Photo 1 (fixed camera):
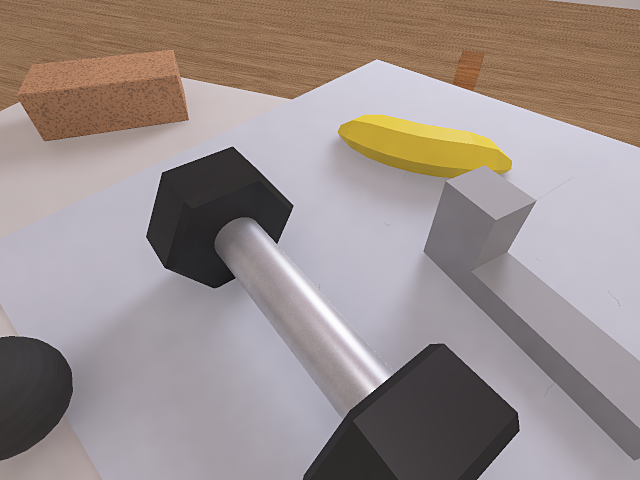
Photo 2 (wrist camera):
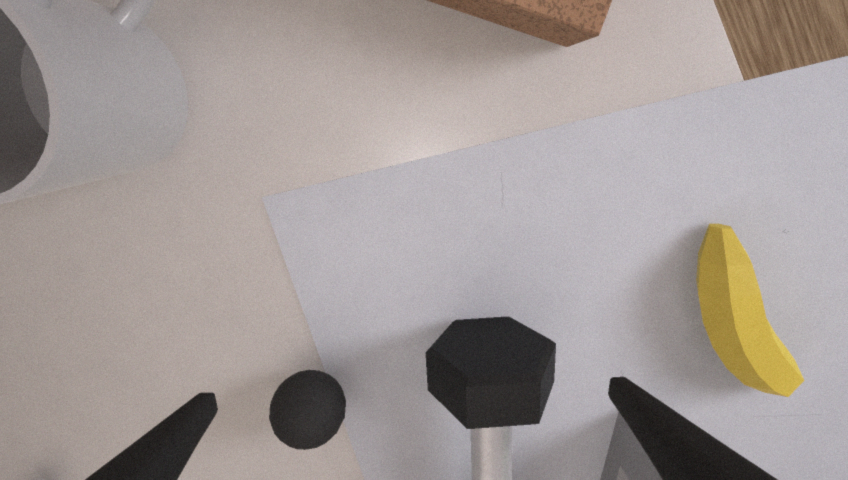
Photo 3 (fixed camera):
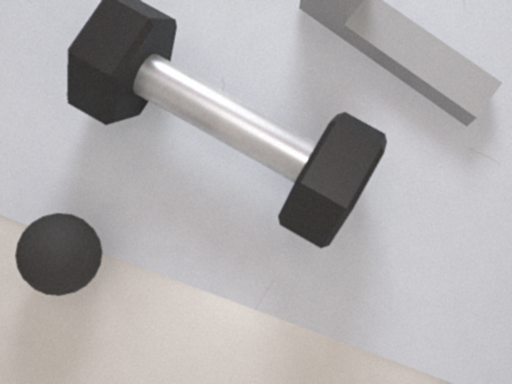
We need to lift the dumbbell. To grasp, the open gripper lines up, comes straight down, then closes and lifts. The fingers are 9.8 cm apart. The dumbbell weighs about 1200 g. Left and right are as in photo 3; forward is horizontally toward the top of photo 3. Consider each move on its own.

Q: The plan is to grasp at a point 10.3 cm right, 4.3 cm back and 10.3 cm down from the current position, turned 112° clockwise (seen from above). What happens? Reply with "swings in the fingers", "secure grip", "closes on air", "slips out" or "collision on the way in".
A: collision on the way in

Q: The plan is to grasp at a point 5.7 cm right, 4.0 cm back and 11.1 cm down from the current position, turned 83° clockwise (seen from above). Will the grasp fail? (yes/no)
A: yes
